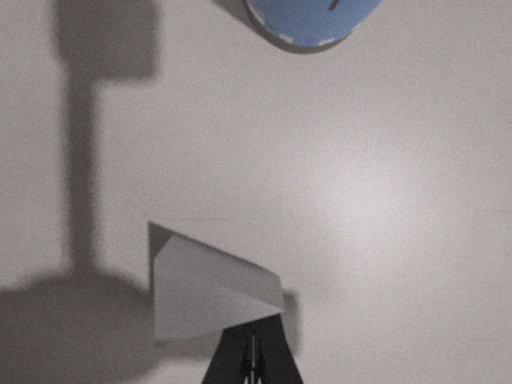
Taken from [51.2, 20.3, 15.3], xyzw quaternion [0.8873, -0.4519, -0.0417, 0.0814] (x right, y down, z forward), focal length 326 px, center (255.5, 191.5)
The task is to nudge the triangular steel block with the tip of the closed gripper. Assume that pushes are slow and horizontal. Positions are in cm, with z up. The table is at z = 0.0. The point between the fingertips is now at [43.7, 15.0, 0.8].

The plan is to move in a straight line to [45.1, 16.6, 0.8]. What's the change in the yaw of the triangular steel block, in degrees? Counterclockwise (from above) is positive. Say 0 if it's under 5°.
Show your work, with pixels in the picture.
The push goes from [253, 324] to [242, 282].
In the picture, it goes mostly up.
The center of mass is at [204, 287]. Projected to the push's height, it's at [207, 280].
The push's line passes right of the center of mass.
Pushing up, right of the center of mass, turns it counterclockwise.
Answer: 36

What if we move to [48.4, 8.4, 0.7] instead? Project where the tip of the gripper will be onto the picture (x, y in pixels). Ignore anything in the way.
[418, 322]
